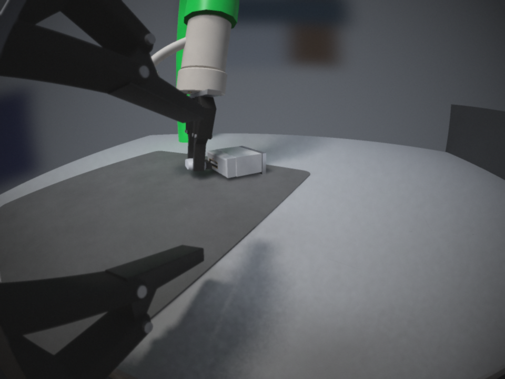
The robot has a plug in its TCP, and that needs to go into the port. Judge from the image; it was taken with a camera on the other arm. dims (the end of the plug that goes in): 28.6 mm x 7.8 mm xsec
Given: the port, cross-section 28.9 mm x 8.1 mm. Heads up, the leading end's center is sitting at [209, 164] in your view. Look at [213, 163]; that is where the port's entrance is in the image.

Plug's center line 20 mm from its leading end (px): [195, 164]
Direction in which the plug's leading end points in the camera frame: [0.89, -0.05, 0.45]
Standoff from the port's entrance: 6 mm
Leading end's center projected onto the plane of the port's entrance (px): [213, 163]
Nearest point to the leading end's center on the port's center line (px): [209, 164]
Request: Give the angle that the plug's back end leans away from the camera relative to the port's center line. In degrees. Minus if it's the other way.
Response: +5
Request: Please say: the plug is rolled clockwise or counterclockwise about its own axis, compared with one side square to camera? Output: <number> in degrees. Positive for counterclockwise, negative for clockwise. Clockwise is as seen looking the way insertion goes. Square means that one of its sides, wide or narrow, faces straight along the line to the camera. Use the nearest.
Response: -13
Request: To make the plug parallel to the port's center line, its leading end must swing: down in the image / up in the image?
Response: Up
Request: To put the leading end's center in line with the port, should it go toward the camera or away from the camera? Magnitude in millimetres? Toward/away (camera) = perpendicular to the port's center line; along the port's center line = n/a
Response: Hard to tell from this view: somewhere between 10 mm toward and 6 mm away. I'd look again from closer, or from another side.
